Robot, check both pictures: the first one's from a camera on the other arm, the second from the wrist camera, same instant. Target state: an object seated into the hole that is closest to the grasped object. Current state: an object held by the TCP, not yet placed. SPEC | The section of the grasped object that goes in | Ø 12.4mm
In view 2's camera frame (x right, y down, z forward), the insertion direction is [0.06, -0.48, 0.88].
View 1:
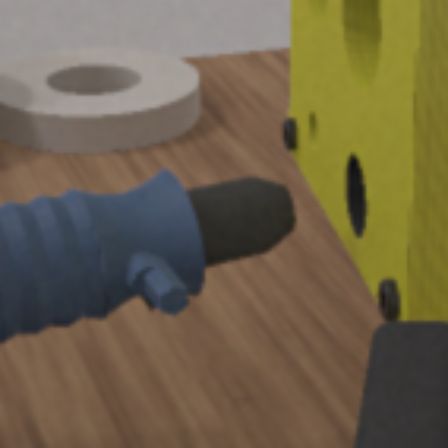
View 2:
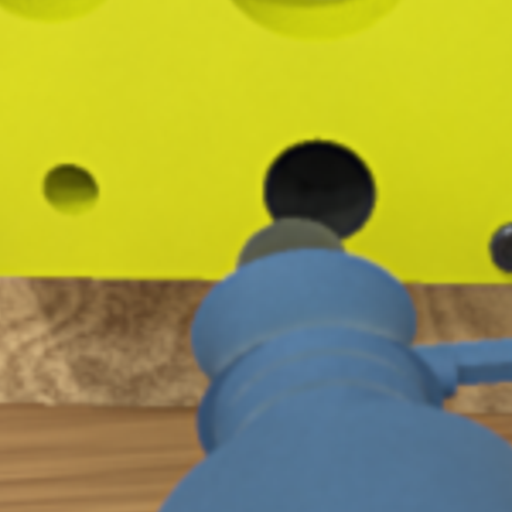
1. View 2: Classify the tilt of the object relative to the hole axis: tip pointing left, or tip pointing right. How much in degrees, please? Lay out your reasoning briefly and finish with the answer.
Tip at (288, 249)
30 mm back along its center line: (319, 405)
If it were straight, that would be at (258, 392)
The difference has a component of 61.9 px right
At about 10.86 px/mm, that's 61.9 / 10.86 = 5.7 mm
Its rear end leans asin(5.7 / 30) = 11° that way, so its tip points left
Final answer: 11° left
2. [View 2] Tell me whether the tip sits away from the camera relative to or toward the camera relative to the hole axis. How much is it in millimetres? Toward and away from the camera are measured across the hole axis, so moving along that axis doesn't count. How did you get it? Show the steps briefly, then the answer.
View 2: tip at (288, 249), hole at (319, 193)
View 1: tip at (286, 207), hole at (355, 195)
Let g be the gap along the axis, d the offset away from view 2's camera, and s the offset to the right in view 2
s ≈ -2.3 mm
In view 2 it looks 6.8 mm out along the axis: 0.4 g + 0.91 d + 0.02 s = 6.8
In view 1 it looks 11.1 mm out along the axis: 0.97 g + 0.14 d - 0.2 s = 11.1
Solving: g = 10.6 mm, d = 2.9 mm
Final answer: 2.9 mm away
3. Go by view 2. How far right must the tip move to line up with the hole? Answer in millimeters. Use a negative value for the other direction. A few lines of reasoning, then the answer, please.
Tip at (288, 249), hole at (319, 193)
Gap along the axis ≈ 10.6 mm
Pushed straight in, it lands at (296, 210)
Its miss has a component of 19.2 px left
Scale that way ≈ 8.48 px/mm
Offset = 19.2 / 8.48 = 2.3 mm
Final answer: +2.3
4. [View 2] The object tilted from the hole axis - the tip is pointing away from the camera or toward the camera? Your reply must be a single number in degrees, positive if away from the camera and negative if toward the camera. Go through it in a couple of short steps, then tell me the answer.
If it were straight, the object would be seen about 27° from end-on
It's seen about 29° from end-on
Its rear end leans 29 - 27 = 2° away from the camera, so its tip points toward the camera
Final answer: -2
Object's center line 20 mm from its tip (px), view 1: (163, 236)
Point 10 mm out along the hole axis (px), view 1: (293, 201)
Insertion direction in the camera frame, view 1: [0.93, -0.06, 0.35]
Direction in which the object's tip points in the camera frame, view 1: [0.86, -0.17, 0.49]
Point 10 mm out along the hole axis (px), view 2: (313, 229)
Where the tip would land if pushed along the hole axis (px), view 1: (351, 201)
